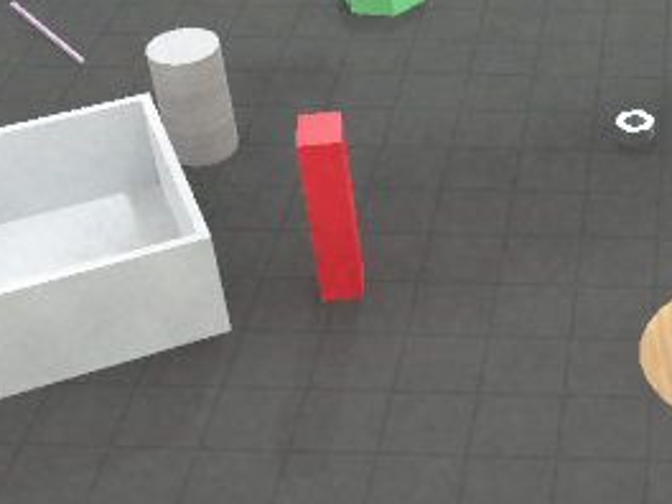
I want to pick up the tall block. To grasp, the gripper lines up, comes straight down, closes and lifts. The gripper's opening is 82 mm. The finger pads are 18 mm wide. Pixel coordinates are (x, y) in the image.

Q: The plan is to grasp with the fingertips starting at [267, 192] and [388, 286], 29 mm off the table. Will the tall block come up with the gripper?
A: Yes
